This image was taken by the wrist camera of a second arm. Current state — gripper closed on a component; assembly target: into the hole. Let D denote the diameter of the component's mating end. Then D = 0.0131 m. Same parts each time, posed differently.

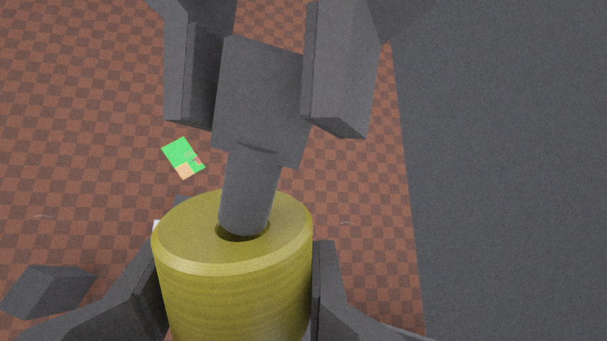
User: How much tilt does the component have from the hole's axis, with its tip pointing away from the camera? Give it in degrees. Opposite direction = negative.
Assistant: 10

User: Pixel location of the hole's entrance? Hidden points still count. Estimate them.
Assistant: x=242, y=225

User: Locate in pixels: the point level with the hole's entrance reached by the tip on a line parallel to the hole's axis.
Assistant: x=243, y=225

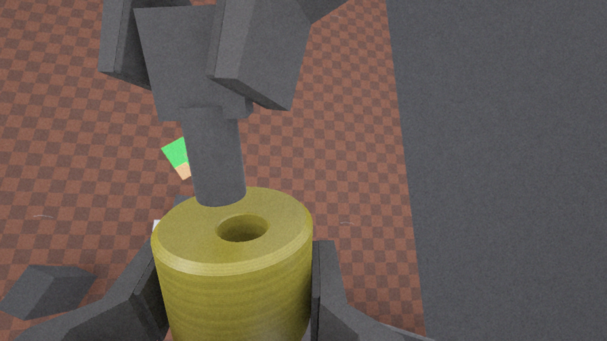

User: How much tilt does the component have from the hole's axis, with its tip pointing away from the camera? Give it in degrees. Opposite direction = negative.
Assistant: -2

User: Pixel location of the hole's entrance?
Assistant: x=242, y=225

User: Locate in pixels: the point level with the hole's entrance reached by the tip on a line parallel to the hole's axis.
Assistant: x=224, y=221

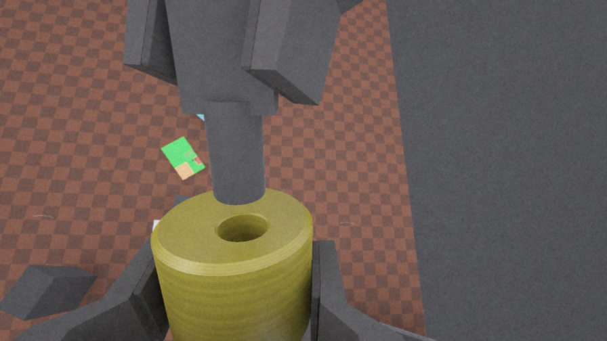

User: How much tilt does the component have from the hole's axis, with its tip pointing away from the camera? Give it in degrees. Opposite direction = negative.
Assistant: 0

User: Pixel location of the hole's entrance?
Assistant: x=242, y=225

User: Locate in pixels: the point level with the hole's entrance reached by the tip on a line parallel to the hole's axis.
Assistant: x=242, y=225

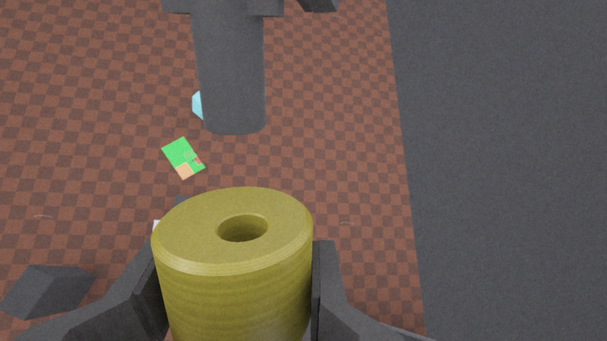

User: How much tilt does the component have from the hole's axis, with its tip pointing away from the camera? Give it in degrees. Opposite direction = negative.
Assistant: 3

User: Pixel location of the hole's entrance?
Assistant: x=242, y=225

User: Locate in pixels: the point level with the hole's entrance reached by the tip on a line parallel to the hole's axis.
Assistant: x=245, y=237

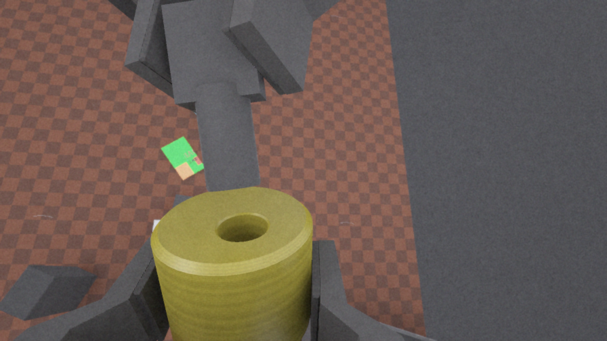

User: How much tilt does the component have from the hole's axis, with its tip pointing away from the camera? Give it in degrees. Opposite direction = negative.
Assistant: -22

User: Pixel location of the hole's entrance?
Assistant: x=242, y=225

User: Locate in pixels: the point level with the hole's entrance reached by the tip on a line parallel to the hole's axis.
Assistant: x=238, y=230

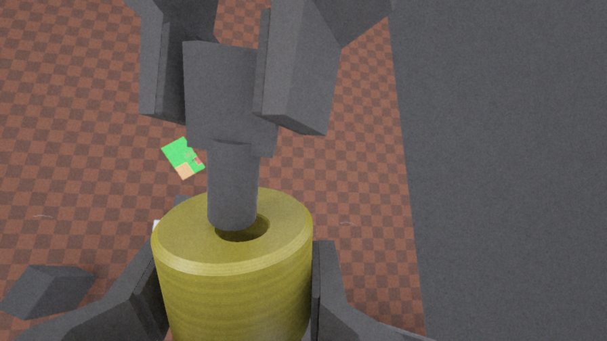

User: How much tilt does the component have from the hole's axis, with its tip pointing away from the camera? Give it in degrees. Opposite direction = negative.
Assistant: 5

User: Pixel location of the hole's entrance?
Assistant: x=242, y=225

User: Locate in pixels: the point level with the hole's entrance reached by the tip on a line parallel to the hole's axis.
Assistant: x=232, y=220

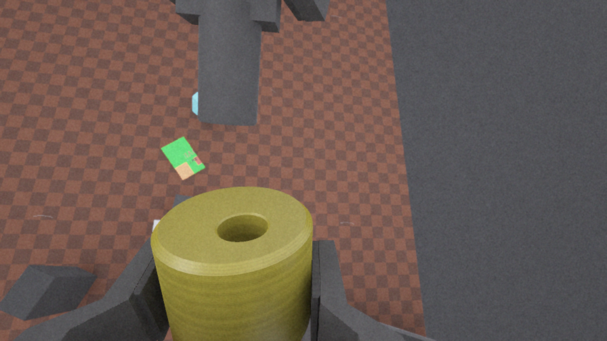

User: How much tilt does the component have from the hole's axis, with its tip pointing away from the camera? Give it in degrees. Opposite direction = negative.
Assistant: -9

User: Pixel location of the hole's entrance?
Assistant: x=242, y=225

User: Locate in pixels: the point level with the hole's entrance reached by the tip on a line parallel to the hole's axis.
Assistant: x=237, y=227

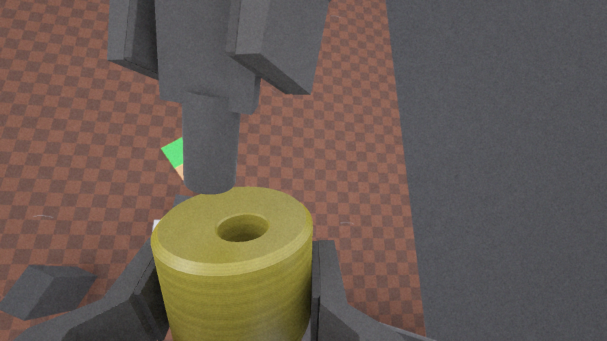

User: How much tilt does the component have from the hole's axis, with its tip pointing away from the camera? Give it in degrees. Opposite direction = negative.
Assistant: 6

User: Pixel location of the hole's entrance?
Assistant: x=242, y=225

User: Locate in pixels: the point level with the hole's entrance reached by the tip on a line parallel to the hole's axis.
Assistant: x=214, y=220
